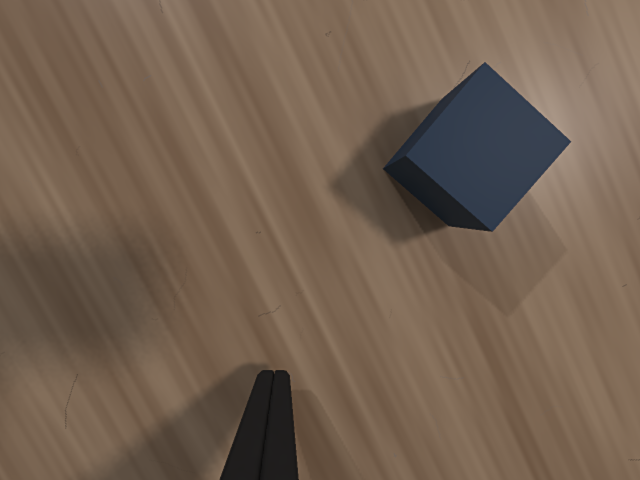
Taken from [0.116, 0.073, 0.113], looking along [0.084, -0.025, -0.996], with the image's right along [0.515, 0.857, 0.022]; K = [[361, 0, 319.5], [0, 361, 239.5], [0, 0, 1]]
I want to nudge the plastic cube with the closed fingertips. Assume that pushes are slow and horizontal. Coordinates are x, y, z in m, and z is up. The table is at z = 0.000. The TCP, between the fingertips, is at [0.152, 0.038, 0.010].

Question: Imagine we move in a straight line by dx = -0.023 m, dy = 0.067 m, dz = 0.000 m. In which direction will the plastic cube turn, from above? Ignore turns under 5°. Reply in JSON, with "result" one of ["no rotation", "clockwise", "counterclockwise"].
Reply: {"result": "no rotation"}

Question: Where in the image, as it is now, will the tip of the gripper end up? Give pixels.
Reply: [432, 187]
